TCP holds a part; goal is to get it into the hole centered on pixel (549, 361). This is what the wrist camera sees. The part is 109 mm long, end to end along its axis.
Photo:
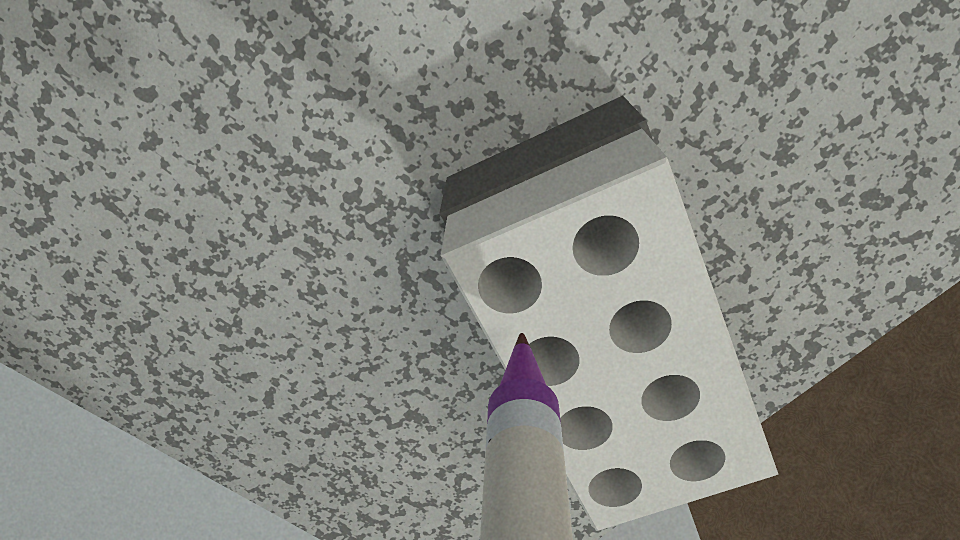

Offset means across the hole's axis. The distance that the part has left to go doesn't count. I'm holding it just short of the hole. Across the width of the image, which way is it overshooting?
To the left.

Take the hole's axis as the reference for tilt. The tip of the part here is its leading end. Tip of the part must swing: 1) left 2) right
1

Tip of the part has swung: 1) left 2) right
2

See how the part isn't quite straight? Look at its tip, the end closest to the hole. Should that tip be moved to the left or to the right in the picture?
Left

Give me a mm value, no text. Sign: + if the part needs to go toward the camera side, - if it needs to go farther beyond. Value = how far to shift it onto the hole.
-18.0
